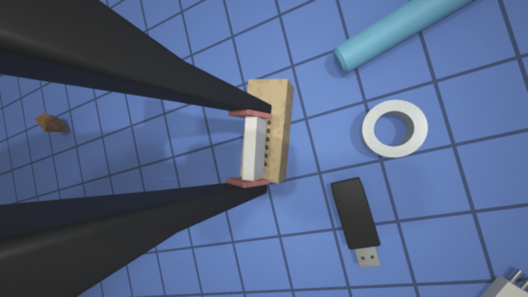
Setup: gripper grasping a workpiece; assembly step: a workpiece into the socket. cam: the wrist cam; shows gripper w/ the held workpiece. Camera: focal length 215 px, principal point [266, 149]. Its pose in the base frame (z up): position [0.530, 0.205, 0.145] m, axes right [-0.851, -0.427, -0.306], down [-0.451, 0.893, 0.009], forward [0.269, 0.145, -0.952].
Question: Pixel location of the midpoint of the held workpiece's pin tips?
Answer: [264, 148]
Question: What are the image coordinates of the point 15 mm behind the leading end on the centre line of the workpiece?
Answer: [255, 148]
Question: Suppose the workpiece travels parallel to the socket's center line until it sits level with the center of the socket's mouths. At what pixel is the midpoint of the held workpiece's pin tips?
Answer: [266, 148]
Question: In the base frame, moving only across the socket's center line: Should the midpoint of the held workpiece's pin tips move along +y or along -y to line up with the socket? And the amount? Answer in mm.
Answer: 3 mm -y
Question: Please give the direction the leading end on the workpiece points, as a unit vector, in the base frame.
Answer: [-0.01, -0.01, -1.00]
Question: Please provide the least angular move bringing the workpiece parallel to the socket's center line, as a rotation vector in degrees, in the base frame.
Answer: [1, 0, 0]
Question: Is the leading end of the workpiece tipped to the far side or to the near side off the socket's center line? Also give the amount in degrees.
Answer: 1 deg to the near side
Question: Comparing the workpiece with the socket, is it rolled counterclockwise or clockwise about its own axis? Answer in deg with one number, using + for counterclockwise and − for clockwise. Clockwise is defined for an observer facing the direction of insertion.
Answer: 2
